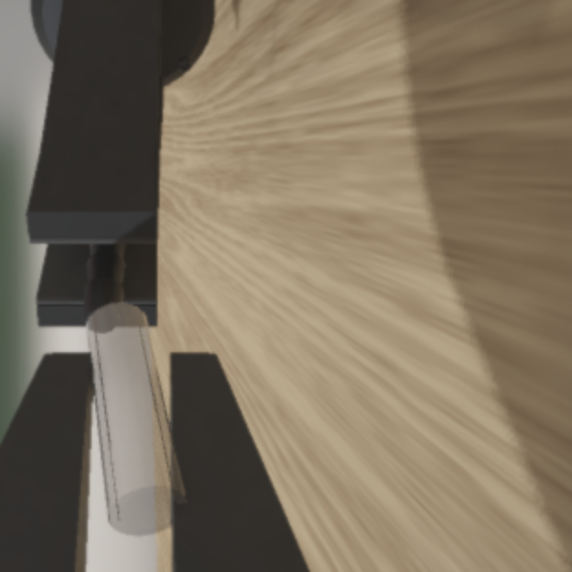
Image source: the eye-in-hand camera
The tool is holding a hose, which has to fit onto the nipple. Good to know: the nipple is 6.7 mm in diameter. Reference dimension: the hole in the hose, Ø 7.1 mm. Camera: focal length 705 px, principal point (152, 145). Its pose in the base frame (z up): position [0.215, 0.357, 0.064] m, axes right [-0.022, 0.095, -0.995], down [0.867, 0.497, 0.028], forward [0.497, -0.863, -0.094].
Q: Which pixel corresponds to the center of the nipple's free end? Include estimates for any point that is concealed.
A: (101, 321)

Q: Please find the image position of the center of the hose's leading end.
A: (116, 324)

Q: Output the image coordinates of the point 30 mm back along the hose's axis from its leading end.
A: (146, 502)

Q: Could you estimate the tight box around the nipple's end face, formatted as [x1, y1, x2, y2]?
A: [84, 309, 117, 333]

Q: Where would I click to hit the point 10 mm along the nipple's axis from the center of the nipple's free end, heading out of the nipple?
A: (96, 370)

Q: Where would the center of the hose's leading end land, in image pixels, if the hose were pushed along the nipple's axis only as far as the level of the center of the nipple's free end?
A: (116, 320)

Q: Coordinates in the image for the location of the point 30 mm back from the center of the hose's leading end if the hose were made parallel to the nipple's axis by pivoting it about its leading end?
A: (105, 505)

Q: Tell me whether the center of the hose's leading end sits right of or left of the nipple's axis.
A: right

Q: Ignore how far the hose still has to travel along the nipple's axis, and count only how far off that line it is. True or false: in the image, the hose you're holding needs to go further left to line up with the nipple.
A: True

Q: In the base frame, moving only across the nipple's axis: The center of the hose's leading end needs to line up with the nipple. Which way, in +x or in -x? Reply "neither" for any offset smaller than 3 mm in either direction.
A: neither

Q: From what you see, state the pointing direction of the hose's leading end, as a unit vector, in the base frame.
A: [0.00, -1.00, 0.07]

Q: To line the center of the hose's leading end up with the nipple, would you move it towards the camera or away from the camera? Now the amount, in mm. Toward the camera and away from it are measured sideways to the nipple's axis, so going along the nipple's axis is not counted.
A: away, 0.4 mm

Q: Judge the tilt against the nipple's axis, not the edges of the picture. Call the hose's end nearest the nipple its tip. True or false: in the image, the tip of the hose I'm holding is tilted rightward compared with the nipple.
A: False

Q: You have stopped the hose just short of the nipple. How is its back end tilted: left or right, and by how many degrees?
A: Right, 9°

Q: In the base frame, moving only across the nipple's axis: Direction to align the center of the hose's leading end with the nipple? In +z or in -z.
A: +z
